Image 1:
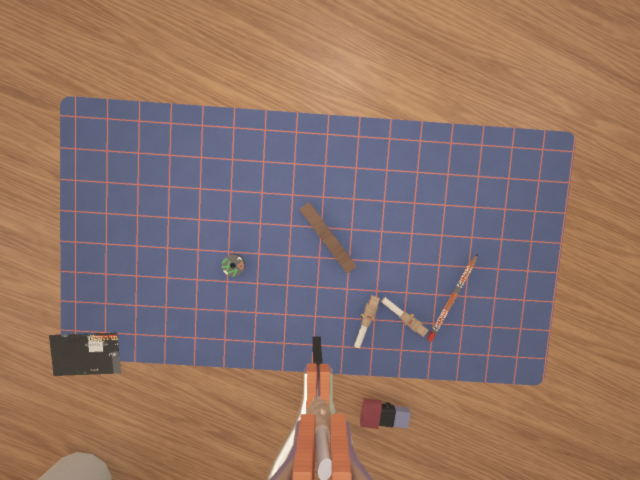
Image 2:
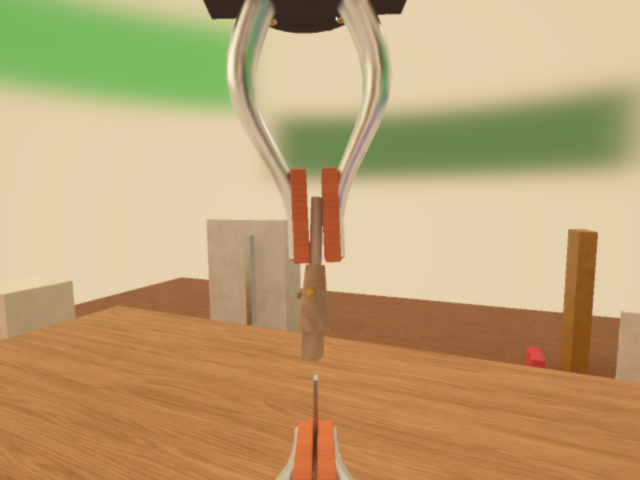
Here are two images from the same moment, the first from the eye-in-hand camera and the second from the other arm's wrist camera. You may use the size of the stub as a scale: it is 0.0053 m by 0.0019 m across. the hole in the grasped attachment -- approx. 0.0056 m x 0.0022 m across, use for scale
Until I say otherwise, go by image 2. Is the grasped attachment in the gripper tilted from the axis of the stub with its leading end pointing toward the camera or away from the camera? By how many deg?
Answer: toward, 9°
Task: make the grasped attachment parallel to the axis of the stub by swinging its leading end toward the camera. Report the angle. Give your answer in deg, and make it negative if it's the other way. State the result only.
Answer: -9
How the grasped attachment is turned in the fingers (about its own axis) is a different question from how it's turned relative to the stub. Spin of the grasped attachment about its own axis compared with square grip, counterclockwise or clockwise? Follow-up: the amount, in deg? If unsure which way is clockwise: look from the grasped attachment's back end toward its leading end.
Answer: clockwise, 17°
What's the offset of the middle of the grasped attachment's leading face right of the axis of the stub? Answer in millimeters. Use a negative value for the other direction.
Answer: -1.2
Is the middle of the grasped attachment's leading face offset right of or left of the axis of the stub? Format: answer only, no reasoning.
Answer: left
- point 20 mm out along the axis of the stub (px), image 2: (315, 330)
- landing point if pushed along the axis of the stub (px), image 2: (312, 377)
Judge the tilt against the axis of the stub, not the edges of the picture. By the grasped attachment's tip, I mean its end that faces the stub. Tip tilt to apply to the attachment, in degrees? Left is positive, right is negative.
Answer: -2°
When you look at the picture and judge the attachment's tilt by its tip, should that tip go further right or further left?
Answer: The tip should go further right.
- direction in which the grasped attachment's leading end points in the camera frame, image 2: [-0.03, 0.99, -0.13]
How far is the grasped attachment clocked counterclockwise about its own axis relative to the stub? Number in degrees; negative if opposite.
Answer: -16
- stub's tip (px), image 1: (318, 400)
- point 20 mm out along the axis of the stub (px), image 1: (319, 418)
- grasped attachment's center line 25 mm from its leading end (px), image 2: (314, 298)
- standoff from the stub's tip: 8.3 mm
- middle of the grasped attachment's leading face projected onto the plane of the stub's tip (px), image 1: (316, 400)
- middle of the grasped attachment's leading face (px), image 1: (317, 407)
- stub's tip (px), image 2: (315, 377)
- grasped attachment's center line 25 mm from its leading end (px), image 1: (319, 424)
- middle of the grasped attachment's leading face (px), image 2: (312, 358)
